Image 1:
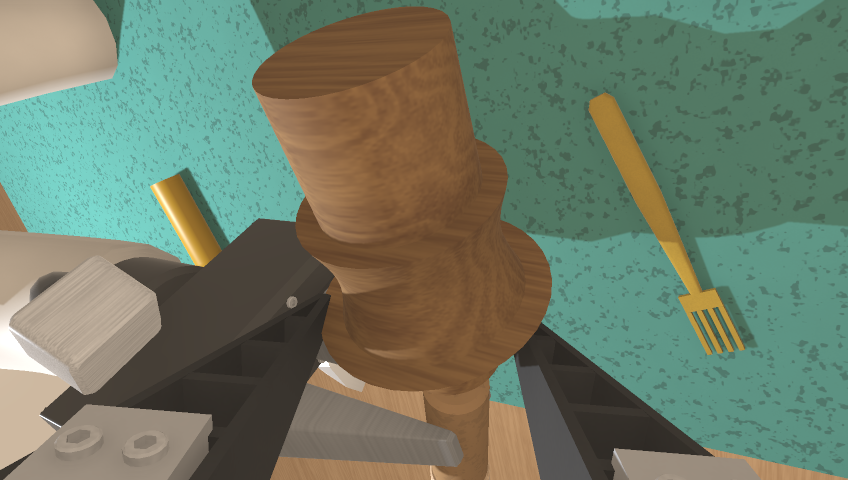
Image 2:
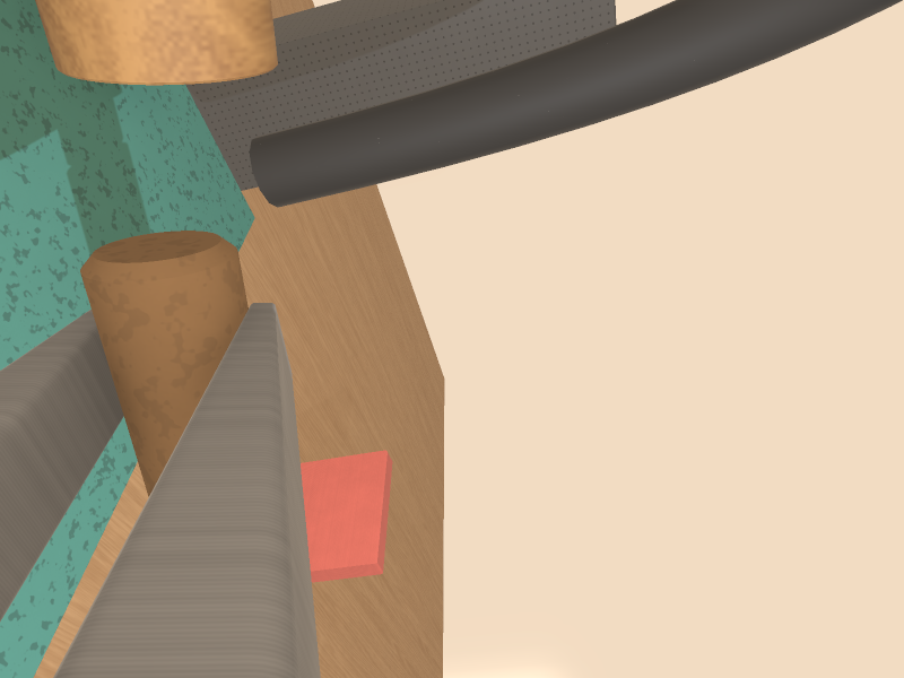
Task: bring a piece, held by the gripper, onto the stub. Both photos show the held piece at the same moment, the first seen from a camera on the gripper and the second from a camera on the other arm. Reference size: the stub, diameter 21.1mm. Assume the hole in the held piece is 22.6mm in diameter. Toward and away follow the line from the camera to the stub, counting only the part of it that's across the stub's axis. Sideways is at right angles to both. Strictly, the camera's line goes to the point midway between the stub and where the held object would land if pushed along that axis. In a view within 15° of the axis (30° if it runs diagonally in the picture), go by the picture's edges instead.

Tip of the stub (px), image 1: (455, 380)
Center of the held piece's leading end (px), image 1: (453, 352)
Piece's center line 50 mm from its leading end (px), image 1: (404, 208)
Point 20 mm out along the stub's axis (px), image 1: (453, 340)
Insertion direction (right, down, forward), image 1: [0.08, 0.75, 0.66]
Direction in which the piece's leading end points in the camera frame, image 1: [0.25, 0.74, 0.63]
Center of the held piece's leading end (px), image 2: (173, 64)
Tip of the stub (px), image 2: (159, 245)
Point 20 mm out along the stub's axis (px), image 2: (123, 96)
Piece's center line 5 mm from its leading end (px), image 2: (165, 22)
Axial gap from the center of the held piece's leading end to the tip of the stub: 23.6 mm
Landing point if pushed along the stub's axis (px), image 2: (209, 239)
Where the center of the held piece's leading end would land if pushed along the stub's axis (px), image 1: (455, 399)
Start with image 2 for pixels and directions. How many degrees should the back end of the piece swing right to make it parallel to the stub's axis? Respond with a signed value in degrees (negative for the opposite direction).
1
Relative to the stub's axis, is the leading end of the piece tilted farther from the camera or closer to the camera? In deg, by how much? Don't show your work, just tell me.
Farther, 10 degrees
